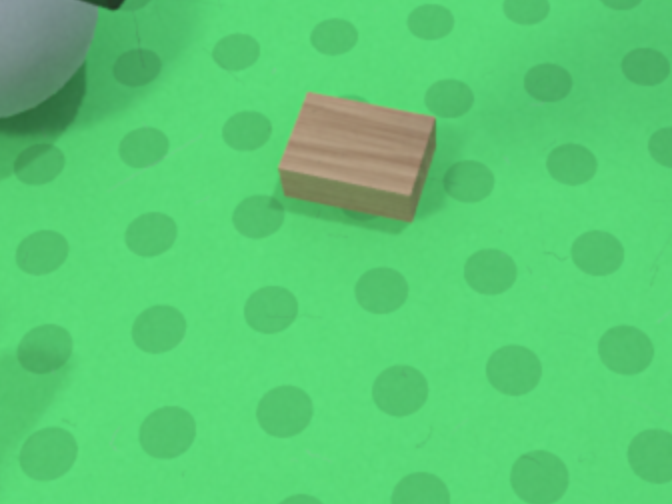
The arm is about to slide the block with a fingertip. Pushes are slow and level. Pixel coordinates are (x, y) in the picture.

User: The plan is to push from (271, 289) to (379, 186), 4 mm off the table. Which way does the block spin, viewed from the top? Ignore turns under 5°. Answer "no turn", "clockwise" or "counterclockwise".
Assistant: counterclockwise
